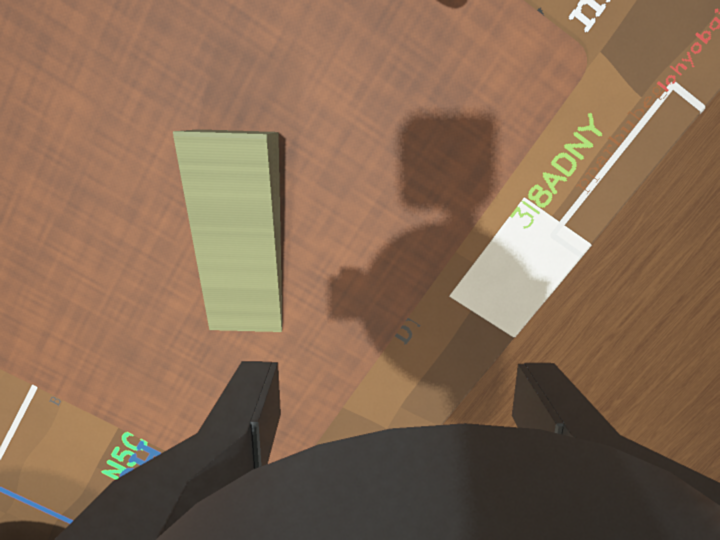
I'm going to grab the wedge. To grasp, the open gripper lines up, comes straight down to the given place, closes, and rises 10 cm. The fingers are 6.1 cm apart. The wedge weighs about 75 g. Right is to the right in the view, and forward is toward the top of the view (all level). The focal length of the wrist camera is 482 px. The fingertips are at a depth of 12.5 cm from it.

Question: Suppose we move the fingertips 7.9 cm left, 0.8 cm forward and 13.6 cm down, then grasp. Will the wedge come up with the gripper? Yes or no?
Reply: Yes

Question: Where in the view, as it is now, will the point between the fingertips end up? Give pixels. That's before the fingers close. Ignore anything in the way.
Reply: (228, 235)

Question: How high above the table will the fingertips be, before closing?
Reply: 0.8 cm

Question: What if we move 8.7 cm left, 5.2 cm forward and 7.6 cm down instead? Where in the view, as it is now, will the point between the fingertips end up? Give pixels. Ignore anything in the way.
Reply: (154, 158)

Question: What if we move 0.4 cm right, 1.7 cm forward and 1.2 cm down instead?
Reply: (409, 310)

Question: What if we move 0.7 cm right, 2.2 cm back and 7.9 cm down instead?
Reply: (399, 333)

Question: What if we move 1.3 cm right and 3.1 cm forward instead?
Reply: (453, 277)

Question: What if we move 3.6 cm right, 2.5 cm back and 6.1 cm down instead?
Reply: (475, 359)

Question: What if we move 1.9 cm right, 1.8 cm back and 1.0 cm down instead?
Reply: (457, 424)

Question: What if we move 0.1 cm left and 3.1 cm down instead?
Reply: (385, 337)
